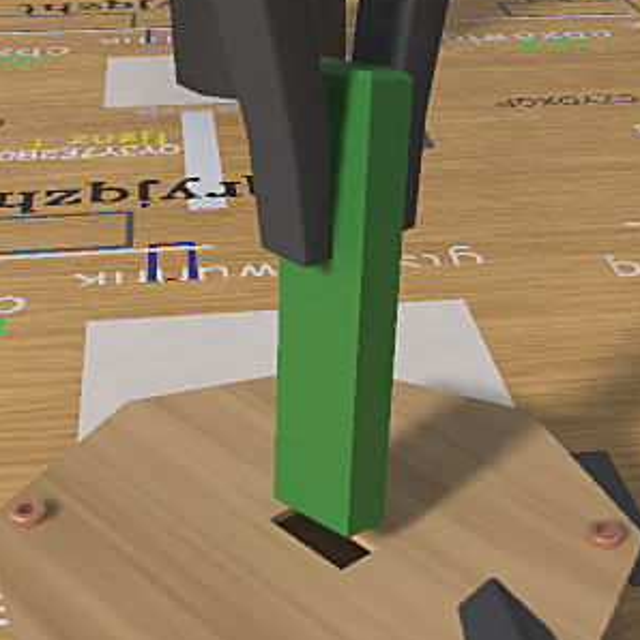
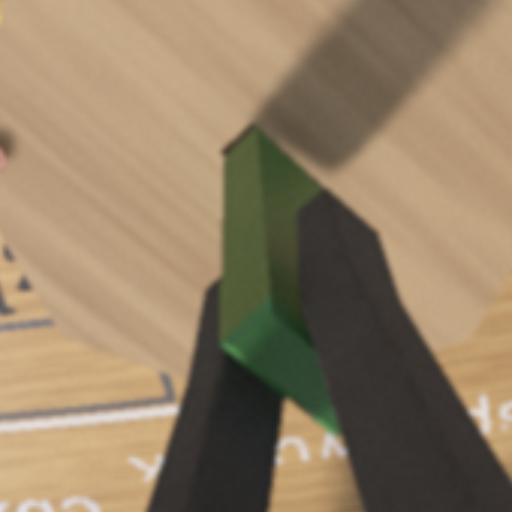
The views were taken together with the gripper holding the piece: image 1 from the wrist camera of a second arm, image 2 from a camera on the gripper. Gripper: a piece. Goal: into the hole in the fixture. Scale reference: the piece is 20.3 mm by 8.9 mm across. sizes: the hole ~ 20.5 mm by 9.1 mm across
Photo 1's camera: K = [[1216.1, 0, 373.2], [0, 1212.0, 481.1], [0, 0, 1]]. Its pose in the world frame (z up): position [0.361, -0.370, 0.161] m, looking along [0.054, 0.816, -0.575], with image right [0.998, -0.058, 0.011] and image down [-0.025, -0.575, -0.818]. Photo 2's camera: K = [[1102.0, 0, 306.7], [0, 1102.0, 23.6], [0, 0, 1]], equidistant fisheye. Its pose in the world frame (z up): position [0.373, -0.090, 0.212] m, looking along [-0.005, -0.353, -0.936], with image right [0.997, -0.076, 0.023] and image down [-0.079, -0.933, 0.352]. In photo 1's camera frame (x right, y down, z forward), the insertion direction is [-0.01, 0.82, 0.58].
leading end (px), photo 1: (327, 515)
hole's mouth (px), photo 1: (322, 534)
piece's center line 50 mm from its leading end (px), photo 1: (339, 248)
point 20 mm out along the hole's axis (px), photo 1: (321, 444)
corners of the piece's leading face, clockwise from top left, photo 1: (282, 503), (308, 494), (373, 528), (347, 538)
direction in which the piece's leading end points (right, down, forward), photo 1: [-0.06, 0.91, 0.42]
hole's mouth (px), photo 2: (273, 170)
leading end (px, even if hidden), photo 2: (278, 174)
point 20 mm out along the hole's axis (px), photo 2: (273, 223)
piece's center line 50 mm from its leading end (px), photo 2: (291, 279)
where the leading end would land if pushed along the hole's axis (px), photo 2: (278, 166)
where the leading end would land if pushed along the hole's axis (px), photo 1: (327, 531)
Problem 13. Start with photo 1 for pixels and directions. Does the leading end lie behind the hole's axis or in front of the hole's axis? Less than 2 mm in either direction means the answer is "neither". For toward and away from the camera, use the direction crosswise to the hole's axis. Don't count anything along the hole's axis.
neither
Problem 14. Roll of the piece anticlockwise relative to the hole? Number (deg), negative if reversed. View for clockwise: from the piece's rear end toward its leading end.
0
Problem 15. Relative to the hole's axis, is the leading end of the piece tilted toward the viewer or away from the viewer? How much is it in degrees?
toward, 10°
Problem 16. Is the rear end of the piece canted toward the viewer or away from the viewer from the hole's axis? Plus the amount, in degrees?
away, 10°
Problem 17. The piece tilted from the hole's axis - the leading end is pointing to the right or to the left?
left
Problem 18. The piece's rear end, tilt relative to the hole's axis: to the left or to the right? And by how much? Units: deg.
right, 3°
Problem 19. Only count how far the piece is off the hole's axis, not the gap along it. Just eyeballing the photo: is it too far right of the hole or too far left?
It's too far right.
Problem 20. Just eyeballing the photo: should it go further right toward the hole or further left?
It should go further left.
